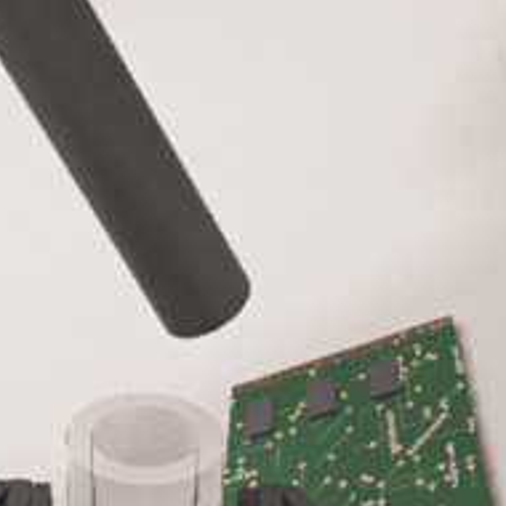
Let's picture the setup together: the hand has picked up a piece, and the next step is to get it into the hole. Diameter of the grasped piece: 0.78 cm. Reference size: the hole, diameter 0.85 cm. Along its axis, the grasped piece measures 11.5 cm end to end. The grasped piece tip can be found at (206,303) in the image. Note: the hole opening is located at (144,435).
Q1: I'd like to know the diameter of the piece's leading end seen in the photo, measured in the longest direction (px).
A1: 98
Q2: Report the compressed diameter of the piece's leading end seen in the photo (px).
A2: 55
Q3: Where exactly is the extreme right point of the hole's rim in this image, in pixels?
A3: (198,437)
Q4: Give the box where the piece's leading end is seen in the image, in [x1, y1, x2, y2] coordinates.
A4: [163, 269, 251, 338]
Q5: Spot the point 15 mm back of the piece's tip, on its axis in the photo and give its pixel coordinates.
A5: (118,154)
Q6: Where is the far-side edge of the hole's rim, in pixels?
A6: (146,405)
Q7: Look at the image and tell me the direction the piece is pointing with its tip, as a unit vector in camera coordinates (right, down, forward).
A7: [0.48, 0.82, 0.31]
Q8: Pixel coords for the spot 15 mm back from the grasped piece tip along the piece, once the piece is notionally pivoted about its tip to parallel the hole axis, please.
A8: (209,122)
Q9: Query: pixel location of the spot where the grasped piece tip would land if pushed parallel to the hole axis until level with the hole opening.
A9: (205,416)
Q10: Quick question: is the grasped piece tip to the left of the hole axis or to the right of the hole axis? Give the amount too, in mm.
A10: 5 mm right
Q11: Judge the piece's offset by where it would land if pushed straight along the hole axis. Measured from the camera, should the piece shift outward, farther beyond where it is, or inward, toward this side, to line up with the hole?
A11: Inward
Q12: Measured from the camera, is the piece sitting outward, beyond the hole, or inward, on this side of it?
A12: Outward
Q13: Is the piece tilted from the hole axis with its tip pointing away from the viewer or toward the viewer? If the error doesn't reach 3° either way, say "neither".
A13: away
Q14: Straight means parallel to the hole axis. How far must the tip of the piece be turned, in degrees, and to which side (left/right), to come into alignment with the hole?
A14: 27 degrees, left
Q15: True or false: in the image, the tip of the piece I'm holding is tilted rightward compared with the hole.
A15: True
